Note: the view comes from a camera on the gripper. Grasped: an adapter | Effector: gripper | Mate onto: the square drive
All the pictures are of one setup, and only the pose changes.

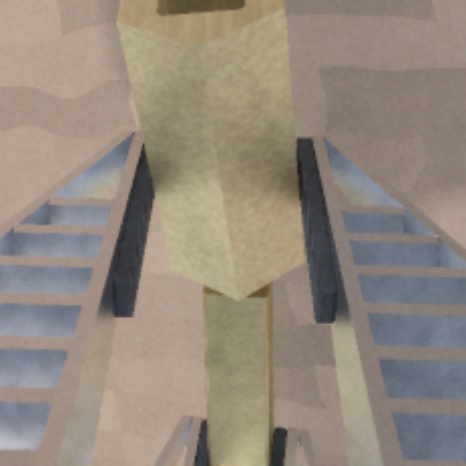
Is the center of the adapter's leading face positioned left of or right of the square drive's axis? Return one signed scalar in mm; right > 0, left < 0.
0

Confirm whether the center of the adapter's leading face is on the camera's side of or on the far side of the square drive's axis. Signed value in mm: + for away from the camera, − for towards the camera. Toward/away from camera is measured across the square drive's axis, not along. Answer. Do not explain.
0

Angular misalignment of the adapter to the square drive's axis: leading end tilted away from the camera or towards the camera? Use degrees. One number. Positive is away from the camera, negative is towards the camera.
+18
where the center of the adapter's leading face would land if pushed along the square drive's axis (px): [238, 275]

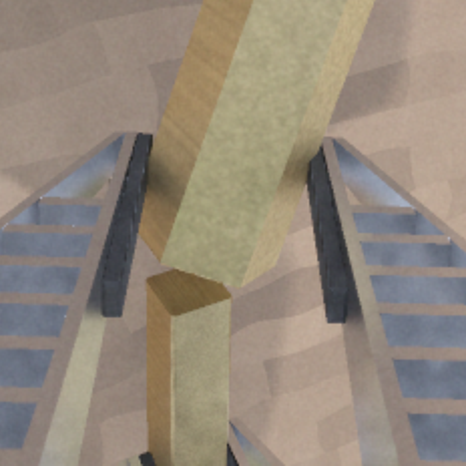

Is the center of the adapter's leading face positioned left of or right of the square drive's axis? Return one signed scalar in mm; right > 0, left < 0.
+2

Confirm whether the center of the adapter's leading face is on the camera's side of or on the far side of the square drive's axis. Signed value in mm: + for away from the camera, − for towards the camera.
-1

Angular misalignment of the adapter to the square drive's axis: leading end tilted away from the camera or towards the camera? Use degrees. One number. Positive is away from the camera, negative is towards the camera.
-9
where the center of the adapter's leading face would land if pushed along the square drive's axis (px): [200, 293]

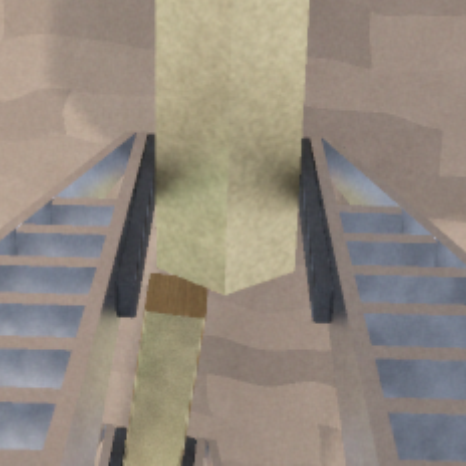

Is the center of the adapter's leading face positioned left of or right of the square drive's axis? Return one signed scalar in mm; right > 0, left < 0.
+6

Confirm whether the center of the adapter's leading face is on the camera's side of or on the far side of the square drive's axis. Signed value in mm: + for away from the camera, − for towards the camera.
-9

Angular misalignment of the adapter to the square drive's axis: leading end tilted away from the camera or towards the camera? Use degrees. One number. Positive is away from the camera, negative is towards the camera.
+1
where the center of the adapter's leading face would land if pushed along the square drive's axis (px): [210, 339]

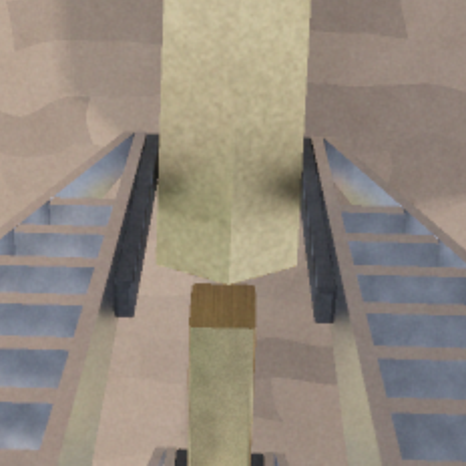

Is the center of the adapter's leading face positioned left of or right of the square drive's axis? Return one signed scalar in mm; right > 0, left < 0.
0

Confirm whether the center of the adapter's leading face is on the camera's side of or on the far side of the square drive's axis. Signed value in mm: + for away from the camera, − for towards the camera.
-2

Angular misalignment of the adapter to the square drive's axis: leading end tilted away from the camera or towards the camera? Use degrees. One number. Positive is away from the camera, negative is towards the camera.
-11
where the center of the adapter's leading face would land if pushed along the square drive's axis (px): [222, 314]

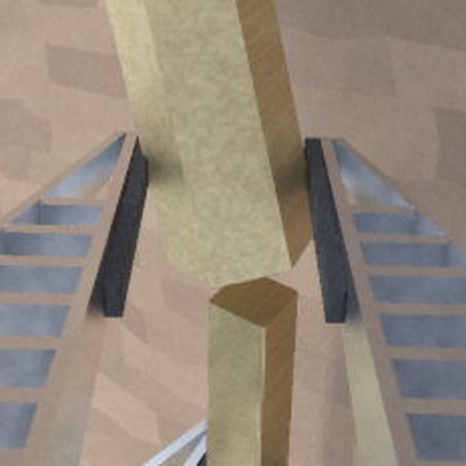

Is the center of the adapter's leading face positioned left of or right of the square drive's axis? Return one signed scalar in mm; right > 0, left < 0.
-2

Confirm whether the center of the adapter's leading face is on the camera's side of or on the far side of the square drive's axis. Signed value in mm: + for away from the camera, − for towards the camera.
+1

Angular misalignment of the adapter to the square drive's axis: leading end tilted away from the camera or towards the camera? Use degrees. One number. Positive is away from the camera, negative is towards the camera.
-6
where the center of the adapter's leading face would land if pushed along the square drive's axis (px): [242, 291]

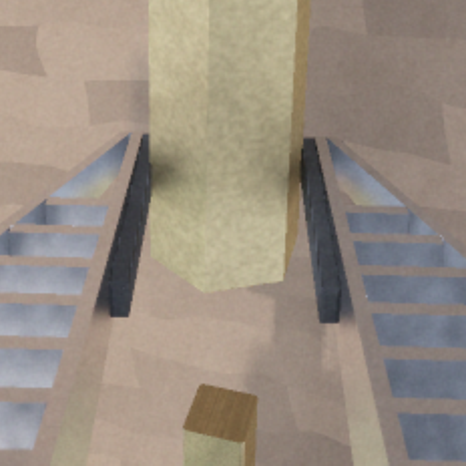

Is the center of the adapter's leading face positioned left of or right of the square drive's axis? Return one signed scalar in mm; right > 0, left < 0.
0

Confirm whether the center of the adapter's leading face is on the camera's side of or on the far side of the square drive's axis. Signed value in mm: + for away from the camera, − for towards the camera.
0

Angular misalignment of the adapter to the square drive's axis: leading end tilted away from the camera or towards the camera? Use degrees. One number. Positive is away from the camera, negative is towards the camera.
0
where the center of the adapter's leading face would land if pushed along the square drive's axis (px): [221, 411]

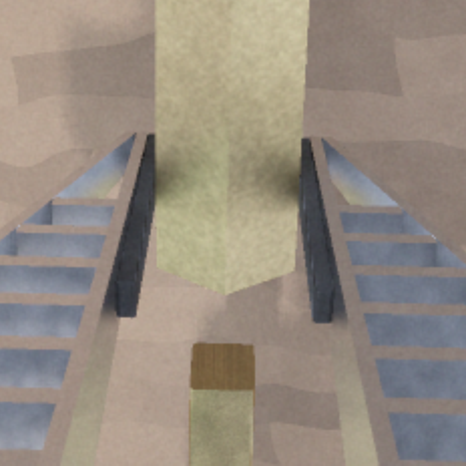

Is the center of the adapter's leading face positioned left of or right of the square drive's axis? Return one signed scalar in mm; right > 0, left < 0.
0

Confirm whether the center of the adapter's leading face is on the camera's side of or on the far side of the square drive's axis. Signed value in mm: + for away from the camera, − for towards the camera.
0

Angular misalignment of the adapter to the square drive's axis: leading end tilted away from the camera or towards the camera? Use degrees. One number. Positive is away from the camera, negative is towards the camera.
0
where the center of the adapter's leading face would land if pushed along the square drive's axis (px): [222, 366]
